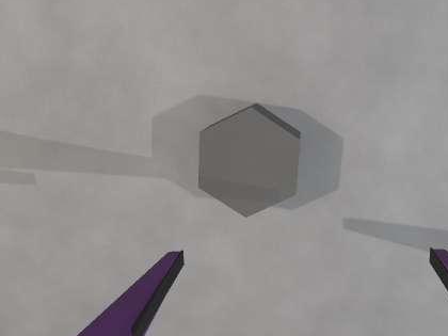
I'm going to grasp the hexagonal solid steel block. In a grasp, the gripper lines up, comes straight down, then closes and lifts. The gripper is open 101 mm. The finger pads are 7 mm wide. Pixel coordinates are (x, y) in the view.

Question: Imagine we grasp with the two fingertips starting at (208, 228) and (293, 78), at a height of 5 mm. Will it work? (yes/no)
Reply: yes
